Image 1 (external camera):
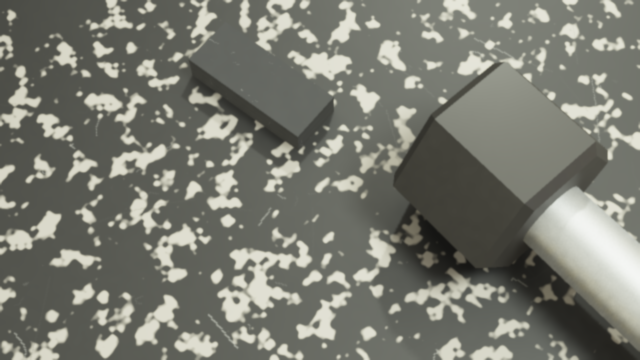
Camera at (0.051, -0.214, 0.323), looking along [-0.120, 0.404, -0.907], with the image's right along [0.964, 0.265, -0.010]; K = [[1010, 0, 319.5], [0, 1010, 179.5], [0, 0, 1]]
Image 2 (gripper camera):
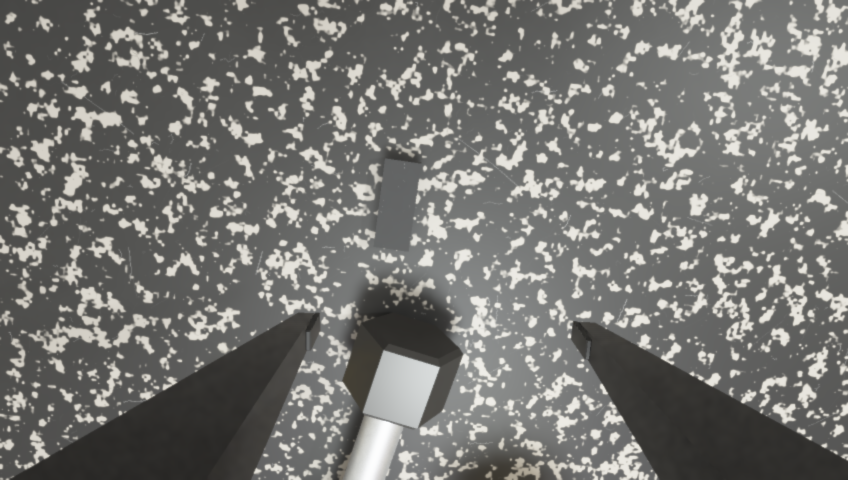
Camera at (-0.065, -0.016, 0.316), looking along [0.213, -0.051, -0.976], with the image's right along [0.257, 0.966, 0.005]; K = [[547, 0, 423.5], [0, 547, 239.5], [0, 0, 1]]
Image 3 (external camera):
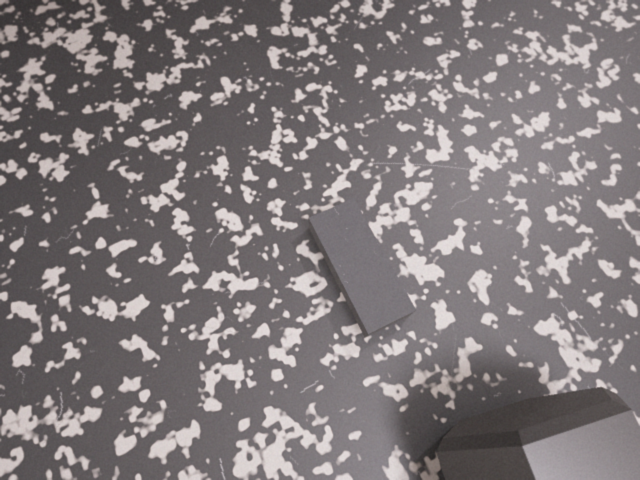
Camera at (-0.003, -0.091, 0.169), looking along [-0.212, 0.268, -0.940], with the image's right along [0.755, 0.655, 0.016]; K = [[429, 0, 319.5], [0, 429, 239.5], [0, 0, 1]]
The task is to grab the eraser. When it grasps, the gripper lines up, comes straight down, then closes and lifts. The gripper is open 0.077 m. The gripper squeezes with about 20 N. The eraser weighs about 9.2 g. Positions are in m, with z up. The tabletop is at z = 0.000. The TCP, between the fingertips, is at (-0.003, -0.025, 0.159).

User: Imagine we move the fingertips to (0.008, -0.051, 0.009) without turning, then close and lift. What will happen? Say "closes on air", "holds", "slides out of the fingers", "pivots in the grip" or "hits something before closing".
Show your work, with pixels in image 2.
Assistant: Open fingertips: (329, 255) and (462, 260)
Their height above the table: 0.009 m
Way in: clear.
Between the pads: nothing. They close 0.001 m to the side of it.
Answer: closes on air

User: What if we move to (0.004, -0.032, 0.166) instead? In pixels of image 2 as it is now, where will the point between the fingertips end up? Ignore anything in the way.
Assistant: (429, 361)

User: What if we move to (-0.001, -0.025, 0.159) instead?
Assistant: (447, 331)

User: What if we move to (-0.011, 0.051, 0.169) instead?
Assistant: (706, 245)

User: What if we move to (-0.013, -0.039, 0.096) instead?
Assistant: (400, 254)

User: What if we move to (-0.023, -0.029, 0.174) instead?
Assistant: (415, 283)

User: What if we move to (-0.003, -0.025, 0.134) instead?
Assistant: (442, 300)

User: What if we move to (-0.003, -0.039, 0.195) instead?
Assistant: (397, 395)

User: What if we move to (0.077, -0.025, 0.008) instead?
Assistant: (467, 353)
